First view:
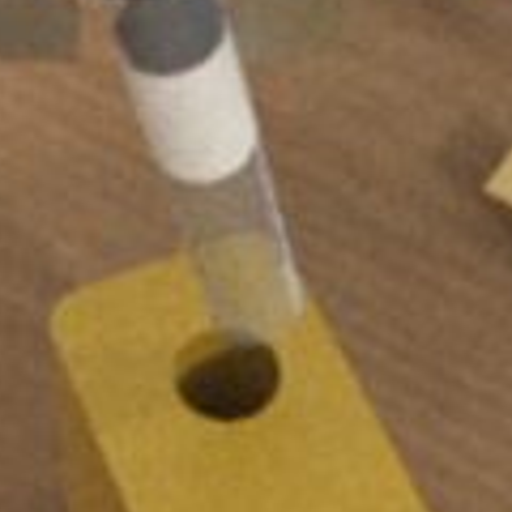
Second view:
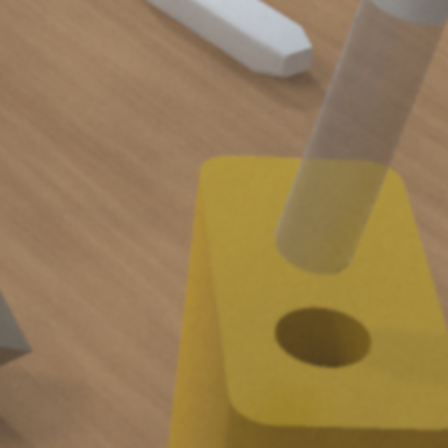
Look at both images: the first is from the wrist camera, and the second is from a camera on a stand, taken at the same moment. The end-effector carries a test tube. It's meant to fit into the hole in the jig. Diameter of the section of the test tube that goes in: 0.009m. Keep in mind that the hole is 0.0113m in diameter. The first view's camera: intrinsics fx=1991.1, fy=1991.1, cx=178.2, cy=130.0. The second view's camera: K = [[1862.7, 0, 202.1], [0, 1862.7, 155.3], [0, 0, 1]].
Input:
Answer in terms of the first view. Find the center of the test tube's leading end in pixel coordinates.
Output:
[256, 307]
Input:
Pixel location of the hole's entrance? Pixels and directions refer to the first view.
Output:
[226, 373]
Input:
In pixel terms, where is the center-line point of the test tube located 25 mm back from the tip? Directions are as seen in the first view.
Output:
[216, 178]
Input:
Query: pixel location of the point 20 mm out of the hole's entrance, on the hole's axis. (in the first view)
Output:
[229, 264]
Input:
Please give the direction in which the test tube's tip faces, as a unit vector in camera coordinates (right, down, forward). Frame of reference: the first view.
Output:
[0.17, 0.53, 0.83]
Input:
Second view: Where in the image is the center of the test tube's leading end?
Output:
[311, 253]
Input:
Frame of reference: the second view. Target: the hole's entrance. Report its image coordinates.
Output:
[323, 336]
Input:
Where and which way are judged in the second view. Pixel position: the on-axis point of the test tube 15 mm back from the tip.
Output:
[354, 140]
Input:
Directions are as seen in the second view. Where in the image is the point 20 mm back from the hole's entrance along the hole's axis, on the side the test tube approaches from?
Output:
[347, 191]
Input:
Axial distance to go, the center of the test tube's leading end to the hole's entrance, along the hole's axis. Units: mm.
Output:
11.3 mm
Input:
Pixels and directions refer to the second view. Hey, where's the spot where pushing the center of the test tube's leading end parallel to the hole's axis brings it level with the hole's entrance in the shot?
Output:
[298, 333]
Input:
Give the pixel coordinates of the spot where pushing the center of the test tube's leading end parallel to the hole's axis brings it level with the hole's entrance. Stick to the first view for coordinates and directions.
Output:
[253, 368]
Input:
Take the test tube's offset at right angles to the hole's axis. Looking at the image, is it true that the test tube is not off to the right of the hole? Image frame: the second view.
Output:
Yes
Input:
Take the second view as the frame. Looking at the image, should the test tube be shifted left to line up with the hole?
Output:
No
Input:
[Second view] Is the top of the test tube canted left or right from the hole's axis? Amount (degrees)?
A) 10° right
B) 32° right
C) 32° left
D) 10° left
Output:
A
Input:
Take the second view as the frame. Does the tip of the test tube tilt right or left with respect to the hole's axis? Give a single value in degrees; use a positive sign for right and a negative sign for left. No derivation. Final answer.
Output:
-10
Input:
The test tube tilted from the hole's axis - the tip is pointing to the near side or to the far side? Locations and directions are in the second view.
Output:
Near side
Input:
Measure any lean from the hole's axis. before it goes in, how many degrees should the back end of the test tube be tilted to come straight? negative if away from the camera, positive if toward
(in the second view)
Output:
+4°
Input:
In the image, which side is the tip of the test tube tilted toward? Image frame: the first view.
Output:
Right
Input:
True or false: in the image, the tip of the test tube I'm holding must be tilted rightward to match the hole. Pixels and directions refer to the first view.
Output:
False
